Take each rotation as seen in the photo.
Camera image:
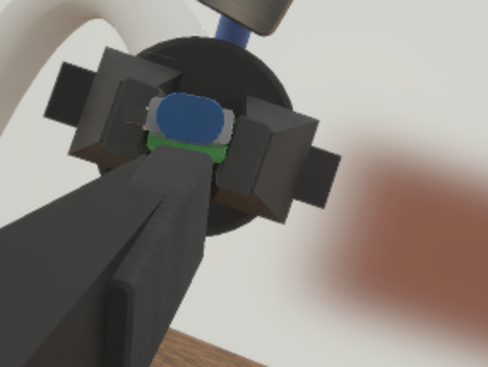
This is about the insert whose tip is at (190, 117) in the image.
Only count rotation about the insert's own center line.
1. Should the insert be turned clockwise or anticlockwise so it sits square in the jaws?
Clockwise
